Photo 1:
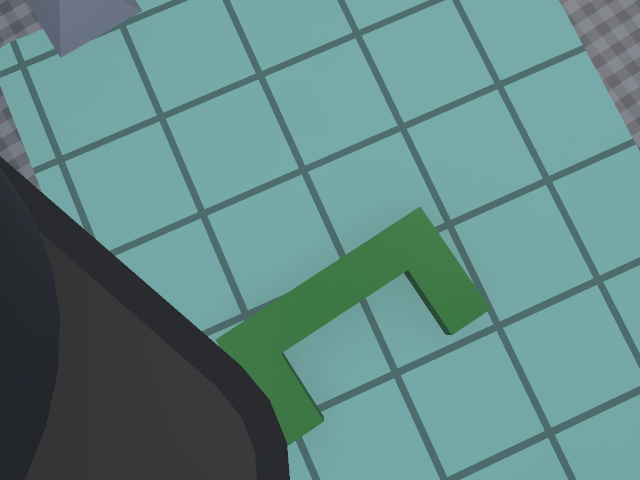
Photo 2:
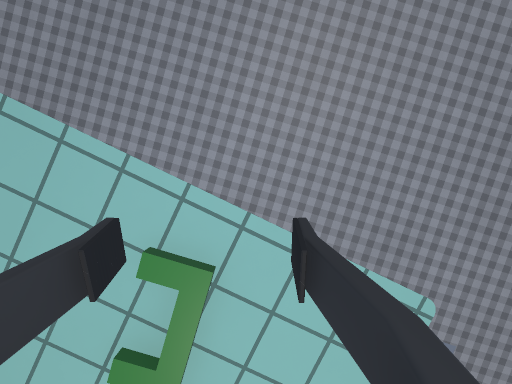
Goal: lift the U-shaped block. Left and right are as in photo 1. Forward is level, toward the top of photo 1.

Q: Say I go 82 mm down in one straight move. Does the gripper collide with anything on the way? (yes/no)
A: yes
